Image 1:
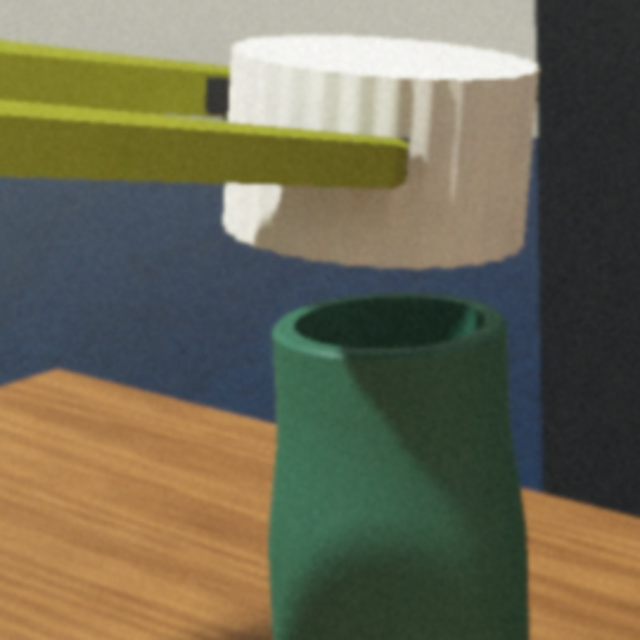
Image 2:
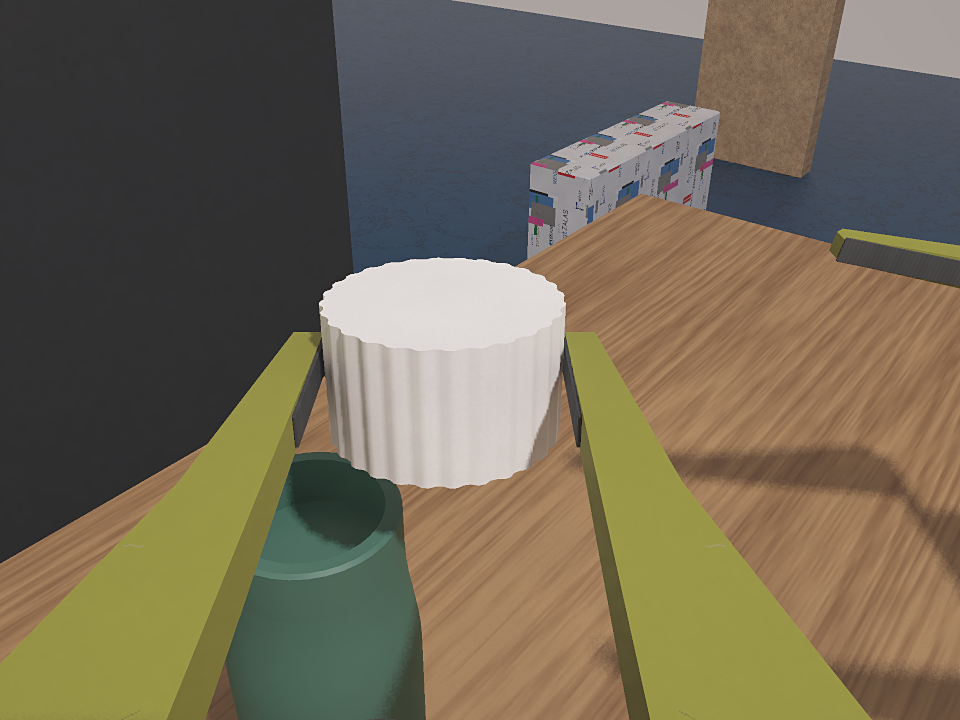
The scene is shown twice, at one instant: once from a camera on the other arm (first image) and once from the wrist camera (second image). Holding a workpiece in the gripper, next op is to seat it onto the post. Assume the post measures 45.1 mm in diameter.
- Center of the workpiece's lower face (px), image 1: x=374, y=231
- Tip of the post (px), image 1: x=389, y=321
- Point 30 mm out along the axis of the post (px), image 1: x=384, y=168
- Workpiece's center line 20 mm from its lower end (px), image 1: x=382, y=115
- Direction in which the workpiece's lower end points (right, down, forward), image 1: [-0.07, 0.97, 0.24]
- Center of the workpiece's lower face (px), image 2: x=445, y=423
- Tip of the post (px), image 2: x=307, y=507
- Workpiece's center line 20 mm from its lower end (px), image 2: x=443, y=342
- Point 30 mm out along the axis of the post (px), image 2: x=294, y=404
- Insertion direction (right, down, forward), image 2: [0.00, 0.85, 0.53]
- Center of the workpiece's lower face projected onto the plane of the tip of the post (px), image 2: x=447, y=509
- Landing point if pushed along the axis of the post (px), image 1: x=379, y=373

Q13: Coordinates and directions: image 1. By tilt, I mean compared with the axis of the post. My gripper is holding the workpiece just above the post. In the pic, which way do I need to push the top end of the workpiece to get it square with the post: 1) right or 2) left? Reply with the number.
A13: 2

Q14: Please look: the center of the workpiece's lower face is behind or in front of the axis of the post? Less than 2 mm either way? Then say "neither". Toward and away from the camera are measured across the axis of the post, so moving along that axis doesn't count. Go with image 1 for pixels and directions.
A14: In front

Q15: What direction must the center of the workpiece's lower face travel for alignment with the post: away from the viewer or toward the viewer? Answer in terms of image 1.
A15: Away

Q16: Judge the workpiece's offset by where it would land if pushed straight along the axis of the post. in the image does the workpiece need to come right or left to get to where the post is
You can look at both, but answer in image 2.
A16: left

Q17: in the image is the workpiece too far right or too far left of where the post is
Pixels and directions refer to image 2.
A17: too far right

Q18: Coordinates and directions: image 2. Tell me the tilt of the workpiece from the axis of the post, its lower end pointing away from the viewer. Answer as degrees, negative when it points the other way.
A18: -6
